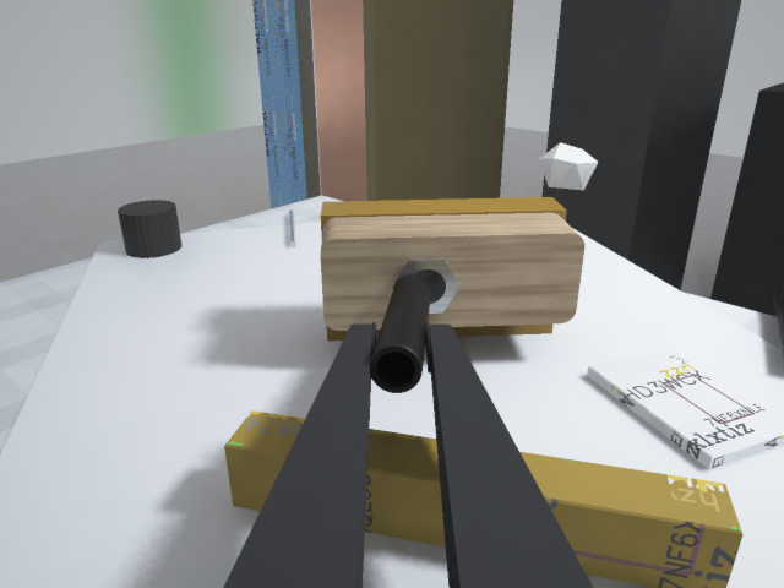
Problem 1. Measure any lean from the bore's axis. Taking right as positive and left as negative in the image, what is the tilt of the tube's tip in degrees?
7°
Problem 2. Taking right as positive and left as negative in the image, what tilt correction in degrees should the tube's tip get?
-7°
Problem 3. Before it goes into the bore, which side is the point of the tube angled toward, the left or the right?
It's angled toward the right.
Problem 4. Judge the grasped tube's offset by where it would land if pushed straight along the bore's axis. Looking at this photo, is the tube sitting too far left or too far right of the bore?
It's sitting too far left.
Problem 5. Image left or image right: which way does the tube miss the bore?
Image left
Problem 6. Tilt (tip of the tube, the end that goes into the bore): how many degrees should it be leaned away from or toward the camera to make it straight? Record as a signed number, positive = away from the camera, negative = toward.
-9°
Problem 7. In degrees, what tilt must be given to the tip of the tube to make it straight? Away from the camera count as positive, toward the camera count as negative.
-9°
